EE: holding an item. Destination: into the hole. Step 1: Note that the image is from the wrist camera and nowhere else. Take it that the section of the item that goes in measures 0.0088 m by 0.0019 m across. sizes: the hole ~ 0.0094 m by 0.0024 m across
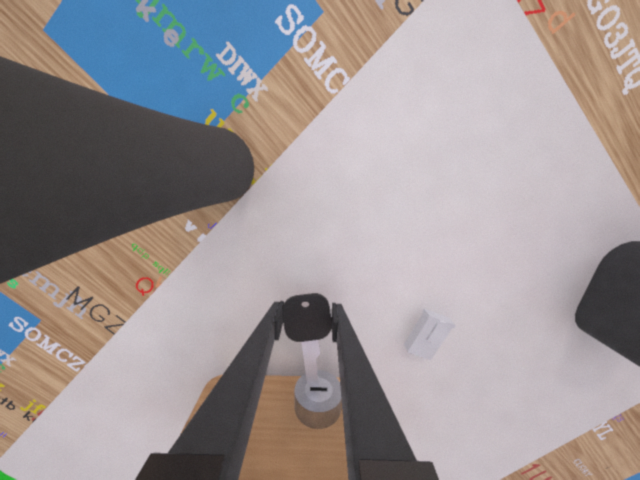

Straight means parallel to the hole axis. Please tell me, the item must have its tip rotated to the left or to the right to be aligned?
To the left.
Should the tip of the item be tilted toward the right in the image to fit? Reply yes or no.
no
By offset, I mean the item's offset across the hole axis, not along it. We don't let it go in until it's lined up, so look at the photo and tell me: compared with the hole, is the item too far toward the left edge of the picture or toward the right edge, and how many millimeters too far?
Toward the left edge, 1.5 mm
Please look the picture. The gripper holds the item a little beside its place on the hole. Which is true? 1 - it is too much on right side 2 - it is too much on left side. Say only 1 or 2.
2
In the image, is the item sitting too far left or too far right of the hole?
Left
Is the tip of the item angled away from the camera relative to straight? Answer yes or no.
no
